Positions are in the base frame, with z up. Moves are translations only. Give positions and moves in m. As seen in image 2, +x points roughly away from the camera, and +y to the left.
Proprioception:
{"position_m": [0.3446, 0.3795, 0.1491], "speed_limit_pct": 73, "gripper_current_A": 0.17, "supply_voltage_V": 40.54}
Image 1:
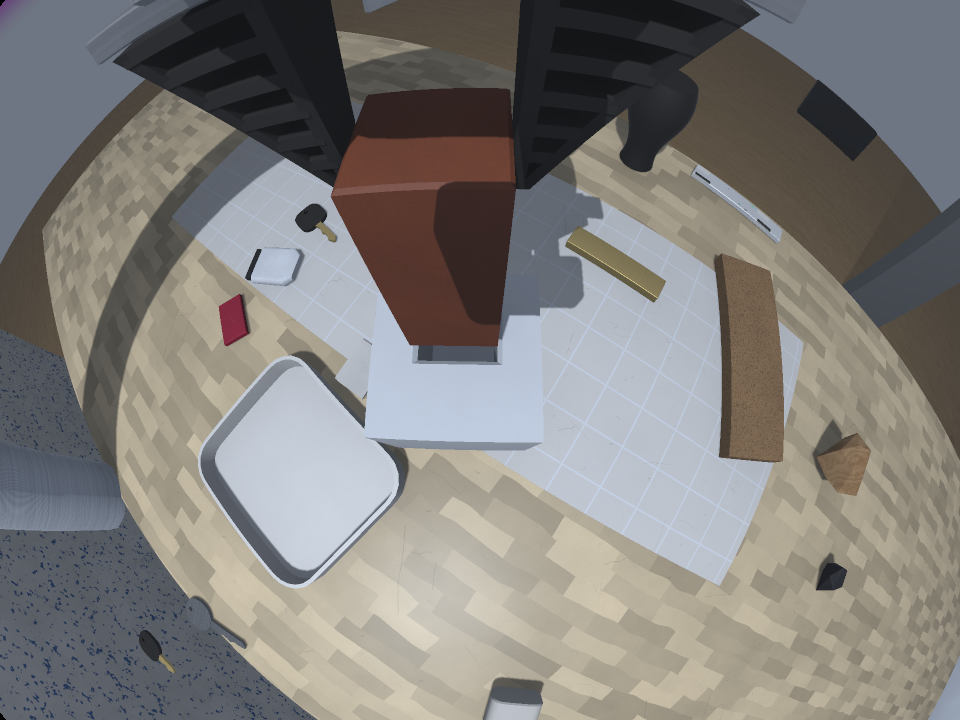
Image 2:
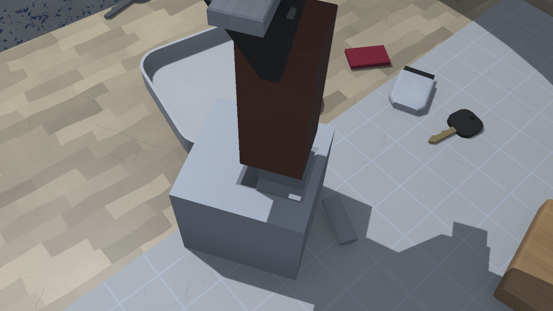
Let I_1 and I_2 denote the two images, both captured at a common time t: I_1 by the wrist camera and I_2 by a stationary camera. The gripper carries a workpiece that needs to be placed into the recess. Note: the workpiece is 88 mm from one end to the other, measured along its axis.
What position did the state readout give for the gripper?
[0.3446, 0.3795, 0.1491]

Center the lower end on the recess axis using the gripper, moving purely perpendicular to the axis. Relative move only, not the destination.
[-0.0004, -0.0003, 0.0000]
